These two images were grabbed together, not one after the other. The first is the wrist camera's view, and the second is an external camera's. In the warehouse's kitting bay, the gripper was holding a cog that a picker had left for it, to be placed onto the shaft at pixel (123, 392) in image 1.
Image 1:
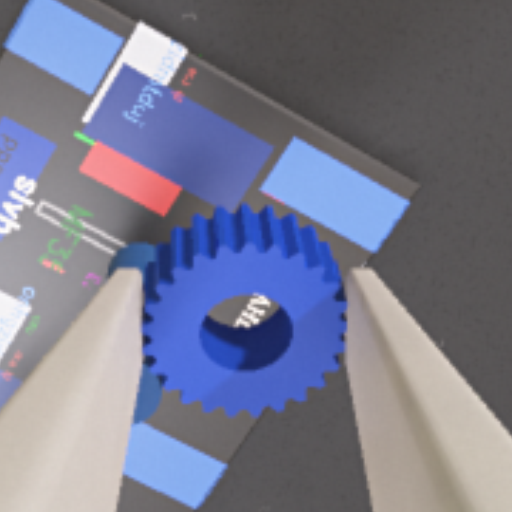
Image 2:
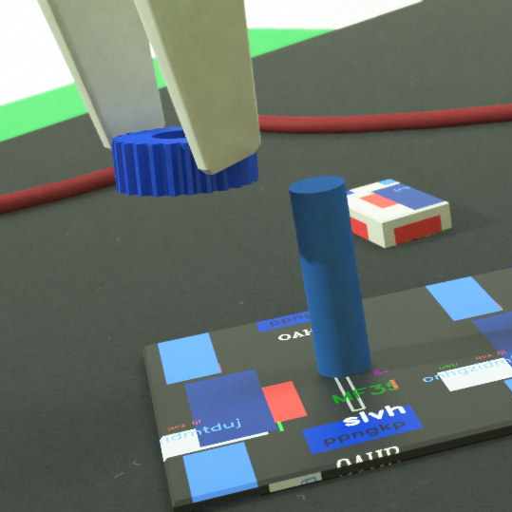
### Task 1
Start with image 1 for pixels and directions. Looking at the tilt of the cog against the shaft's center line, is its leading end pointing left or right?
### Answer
left

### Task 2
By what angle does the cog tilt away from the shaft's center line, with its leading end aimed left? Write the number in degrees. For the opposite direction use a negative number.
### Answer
2

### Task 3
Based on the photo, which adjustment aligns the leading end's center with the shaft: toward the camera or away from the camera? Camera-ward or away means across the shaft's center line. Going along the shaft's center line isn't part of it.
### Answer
away

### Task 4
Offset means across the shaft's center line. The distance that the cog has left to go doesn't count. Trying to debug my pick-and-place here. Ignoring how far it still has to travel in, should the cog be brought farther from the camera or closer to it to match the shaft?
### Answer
Farther

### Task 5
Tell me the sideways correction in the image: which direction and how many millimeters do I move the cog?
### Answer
Left, 18.2 mm

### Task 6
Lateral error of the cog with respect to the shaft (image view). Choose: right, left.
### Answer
Right
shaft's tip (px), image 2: [316, 184]
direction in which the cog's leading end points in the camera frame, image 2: [0.05, 0.97, 0.23]
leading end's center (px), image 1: [241, 289]
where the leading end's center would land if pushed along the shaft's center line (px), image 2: [191, 200]
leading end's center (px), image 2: [188, 183]
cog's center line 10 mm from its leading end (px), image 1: [245, 328]
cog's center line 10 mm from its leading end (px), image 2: [183, 139]
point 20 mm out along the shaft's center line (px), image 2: [303, 97]
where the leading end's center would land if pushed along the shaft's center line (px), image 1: [240, 278]

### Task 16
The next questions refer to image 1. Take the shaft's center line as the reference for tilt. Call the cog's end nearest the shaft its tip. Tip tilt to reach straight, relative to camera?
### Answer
7° away from the camera.

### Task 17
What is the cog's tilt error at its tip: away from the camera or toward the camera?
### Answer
The tip is off by 7° toward the camera.
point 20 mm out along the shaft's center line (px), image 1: [113, 467]

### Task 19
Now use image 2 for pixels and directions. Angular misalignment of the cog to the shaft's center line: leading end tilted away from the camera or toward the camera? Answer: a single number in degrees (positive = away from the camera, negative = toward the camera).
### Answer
-6

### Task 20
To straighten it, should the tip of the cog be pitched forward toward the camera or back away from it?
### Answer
The tip should be pitched back away from the camera.
